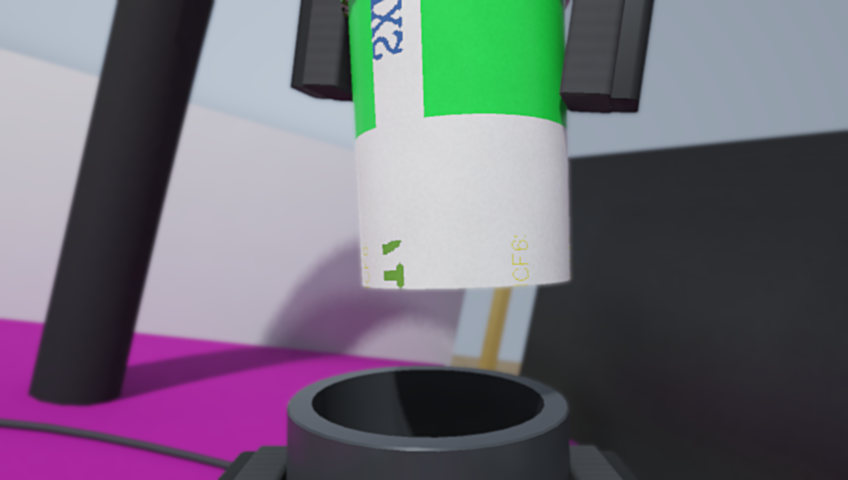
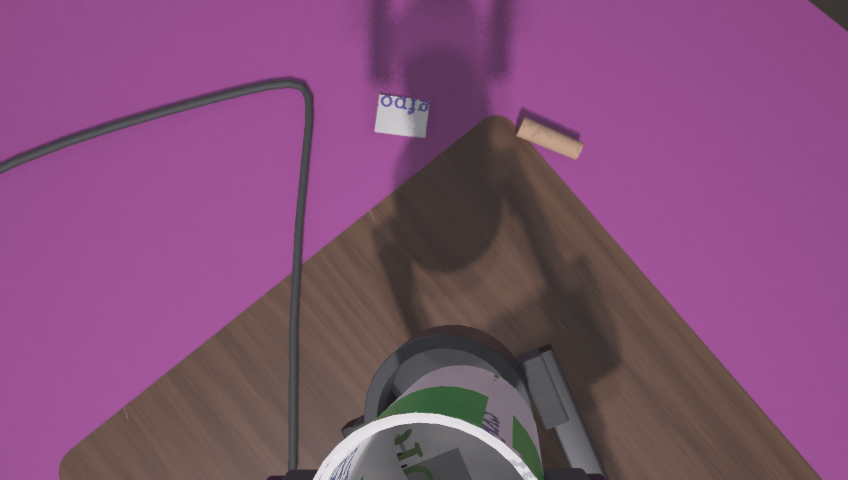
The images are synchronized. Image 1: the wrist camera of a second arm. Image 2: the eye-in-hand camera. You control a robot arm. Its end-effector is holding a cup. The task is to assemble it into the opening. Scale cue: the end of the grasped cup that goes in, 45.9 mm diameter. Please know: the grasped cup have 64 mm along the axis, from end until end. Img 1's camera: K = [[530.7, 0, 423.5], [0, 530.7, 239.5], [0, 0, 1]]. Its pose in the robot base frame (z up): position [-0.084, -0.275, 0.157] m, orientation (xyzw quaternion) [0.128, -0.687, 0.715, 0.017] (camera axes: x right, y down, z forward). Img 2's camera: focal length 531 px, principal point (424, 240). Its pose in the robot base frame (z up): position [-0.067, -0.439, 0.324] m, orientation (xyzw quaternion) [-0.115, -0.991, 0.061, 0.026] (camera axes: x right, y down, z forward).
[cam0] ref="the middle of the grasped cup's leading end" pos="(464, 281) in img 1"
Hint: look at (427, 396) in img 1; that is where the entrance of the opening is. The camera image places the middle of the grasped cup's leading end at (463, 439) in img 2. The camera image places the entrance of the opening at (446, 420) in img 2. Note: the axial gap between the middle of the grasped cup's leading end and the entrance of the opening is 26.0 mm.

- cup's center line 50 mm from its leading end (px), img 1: (457, 61)
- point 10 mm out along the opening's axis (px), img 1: (427, 352)
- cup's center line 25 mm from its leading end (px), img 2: (452, 470)
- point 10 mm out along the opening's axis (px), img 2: (443, 428)
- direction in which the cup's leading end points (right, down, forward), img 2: [0.19, 0.04, 0.98]
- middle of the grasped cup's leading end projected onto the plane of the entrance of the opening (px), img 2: (468, 414)
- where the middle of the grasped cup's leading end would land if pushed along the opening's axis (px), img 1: (465, 397)
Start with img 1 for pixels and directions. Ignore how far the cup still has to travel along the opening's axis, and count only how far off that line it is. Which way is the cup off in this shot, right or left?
It's off to the right.
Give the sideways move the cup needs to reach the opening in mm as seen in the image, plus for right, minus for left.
-8.4 mm
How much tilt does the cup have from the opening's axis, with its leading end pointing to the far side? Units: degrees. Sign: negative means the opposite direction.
-1
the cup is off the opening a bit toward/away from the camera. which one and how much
toward, 0.7 mm
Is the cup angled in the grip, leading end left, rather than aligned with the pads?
no
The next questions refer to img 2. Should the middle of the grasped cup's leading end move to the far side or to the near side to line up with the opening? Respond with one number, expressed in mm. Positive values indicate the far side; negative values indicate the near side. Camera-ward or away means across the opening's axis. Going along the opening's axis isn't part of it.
4.4
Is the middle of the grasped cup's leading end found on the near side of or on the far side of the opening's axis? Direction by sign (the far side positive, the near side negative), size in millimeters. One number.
-4.4
